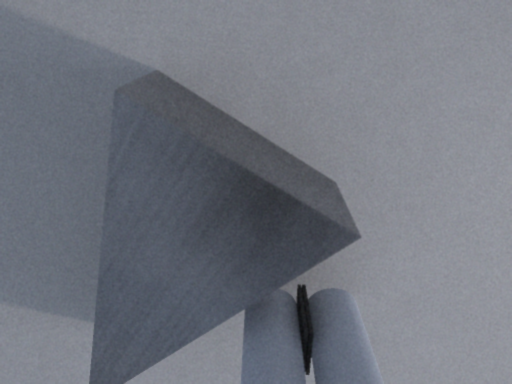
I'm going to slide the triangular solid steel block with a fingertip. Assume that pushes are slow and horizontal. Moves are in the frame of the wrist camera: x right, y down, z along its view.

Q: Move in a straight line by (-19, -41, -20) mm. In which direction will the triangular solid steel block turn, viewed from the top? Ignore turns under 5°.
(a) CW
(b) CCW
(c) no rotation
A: b
